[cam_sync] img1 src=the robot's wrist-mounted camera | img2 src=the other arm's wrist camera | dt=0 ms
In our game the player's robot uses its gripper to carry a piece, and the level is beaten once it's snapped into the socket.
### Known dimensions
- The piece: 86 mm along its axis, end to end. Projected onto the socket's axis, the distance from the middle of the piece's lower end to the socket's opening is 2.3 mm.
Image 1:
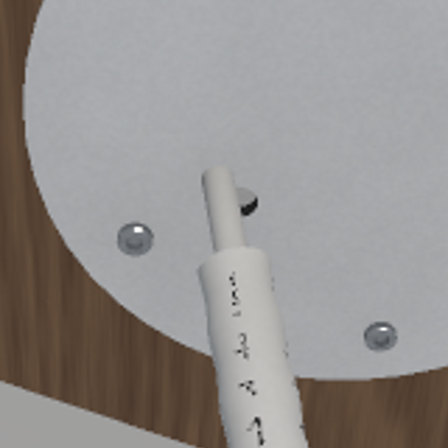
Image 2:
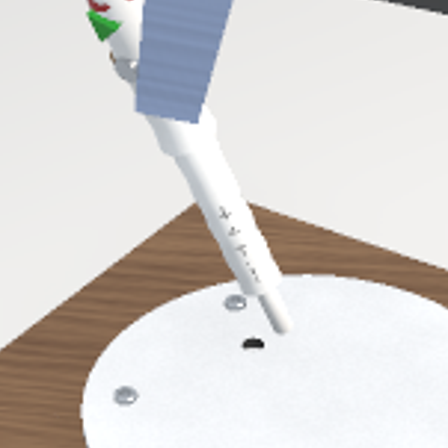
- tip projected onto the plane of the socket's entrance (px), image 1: (217, 164)
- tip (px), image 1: (217, 175)
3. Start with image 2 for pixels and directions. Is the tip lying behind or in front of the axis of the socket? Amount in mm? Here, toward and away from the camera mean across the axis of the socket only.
2.1 mm behind
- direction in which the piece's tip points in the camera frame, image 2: [0.40, 0.68, 0.61]
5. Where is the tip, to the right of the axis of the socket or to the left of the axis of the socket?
right
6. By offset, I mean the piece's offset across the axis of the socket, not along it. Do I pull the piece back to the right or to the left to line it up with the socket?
left
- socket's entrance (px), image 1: (240, 202)
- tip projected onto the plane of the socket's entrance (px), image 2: (283, 337)
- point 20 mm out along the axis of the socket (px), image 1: (244, 318)
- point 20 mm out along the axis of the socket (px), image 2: (251, 254)
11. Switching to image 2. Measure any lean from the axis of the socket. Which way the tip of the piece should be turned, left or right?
It should be turned to the left.
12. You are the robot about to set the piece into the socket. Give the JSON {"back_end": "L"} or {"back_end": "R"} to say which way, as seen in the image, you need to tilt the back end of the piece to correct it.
{"back_end": "R"}
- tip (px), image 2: (283, 327)
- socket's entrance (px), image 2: (253, 344)
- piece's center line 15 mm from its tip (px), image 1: (238, 290)
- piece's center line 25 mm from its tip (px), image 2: (234, 229)
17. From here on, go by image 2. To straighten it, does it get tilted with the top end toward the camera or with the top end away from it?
Top away
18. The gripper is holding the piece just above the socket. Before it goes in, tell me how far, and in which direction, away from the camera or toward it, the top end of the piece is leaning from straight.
7 degrees, toward the camera
